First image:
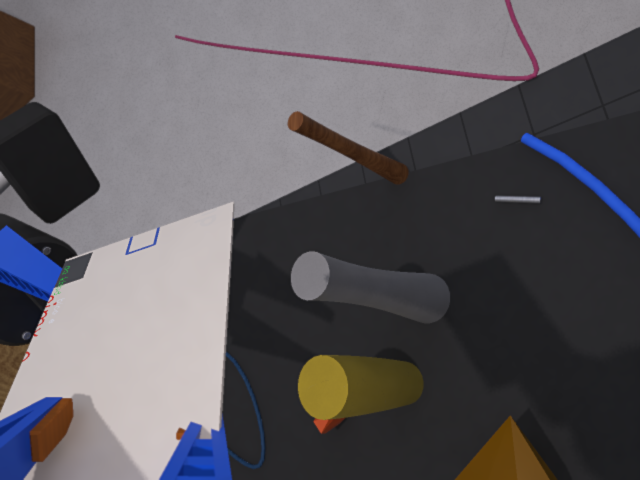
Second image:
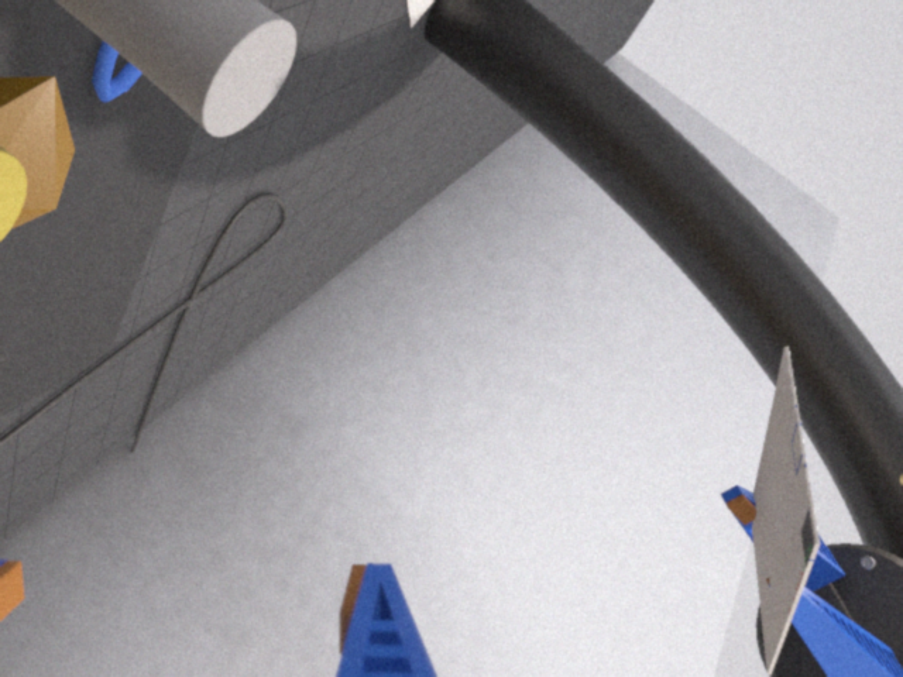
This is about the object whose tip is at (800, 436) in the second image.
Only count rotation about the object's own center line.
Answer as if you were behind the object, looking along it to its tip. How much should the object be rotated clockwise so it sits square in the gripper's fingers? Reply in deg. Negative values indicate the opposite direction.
19.6
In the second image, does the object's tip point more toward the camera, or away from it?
toward
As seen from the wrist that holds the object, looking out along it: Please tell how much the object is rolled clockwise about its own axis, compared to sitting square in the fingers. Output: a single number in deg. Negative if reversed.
-19.6
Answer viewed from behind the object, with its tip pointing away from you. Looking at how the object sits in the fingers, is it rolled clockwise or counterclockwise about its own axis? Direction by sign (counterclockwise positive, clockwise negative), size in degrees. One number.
19.6
